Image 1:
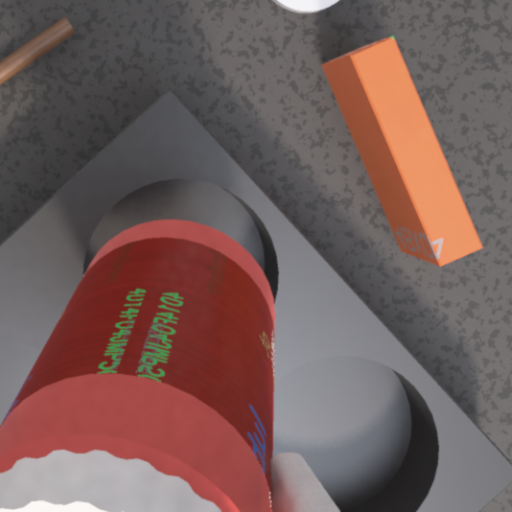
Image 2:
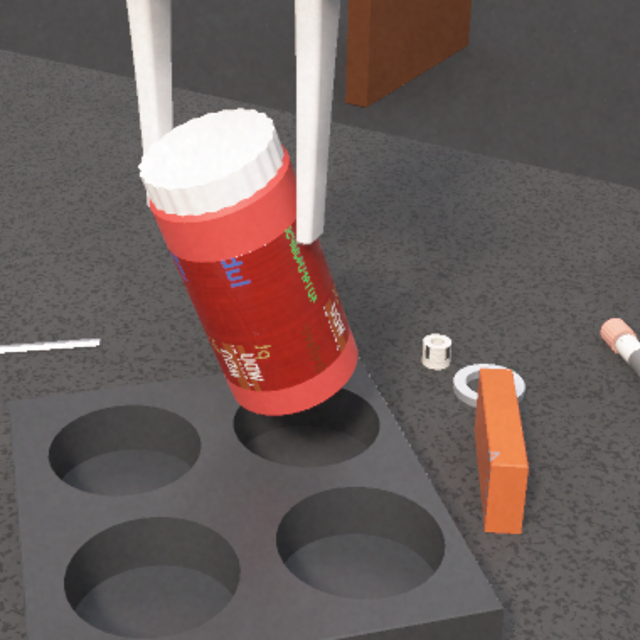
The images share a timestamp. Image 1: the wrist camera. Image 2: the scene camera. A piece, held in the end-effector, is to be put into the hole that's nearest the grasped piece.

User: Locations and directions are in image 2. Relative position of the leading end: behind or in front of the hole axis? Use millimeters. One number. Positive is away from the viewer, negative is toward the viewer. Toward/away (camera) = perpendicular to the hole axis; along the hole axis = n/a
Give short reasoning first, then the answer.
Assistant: Leading end at (295,371), hole at (306,422)
Gap along the axis ≈ 27.5 mm
Pushed straight in, it lands at (294,424)
Its miss has a component of 2.7 px toward the viewer
Scale that way ≈ 1.33 px/mm
Offset = 2.7 / 1.33 = 2.0 mm
Answer: -2.0
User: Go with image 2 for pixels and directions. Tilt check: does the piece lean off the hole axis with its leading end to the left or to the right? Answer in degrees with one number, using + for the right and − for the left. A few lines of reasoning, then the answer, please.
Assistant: Leading end at (295,371)
50 mm back along its center line: (258,279)
If it were straight, that would be at (296,266)
The difference has a component of 36.8 px to the left
At about 2.48 px/mm, that's 36.8 / 2.48 = 14.8 mm
Its back end leans asin(14.8 / 50) = 17° that way, so its leading end points to the right
Answer: 17
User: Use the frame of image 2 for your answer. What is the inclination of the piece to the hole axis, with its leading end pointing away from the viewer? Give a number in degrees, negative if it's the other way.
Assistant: 8
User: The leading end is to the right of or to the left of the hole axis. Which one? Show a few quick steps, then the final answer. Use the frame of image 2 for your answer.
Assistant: Leading end at (295,371), hole at (306,422)
Gap along the axis ≈ 27.5 mm
Pushed straight in, it lands at (294,424)
Its miss has a component of 11.8 px to the left
Scale that way ≈ 2.3 px/mm
Offset = 11.8 / 2.3 = 5.1 mm
Answer: left
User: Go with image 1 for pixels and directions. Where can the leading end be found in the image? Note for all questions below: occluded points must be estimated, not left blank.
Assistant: (176,307)
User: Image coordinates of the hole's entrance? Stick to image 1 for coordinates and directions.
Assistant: (180,276)
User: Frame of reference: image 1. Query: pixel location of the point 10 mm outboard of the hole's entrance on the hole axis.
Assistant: (183,282)
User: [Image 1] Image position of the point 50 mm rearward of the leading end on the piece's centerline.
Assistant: (149,406)
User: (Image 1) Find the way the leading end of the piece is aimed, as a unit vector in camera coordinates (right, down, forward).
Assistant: [0.19, -0.30, 0.93]
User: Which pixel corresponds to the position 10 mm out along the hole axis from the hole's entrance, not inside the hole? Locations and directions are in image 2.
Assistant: (306,403)
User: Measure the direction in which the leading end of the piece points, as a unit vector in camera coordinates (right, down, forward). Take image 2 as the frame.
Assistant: [0.29, 0.79, 0.54]
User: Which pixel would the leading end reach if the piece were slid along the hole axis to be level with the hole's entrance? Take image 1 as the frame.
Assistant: (169,289)
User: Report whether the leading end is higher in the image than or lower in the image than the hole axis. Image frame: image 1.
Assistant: lower
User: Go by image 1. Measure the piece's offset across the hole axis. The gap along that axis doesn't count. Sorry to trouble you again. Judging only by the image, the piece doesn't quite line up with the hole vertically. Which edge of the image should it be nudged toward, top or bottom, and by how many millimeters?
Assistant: Top, 4.2 mm
